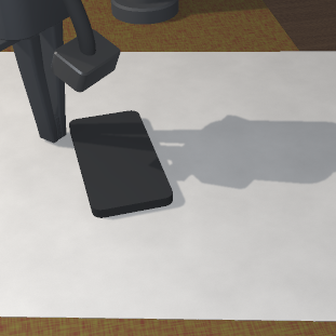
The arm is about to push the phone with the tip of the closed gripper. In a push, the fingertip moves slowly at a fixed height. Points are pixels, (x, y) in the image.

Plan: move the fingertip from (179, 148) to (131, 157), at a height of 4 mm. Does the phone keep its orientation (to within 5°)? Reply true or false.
true
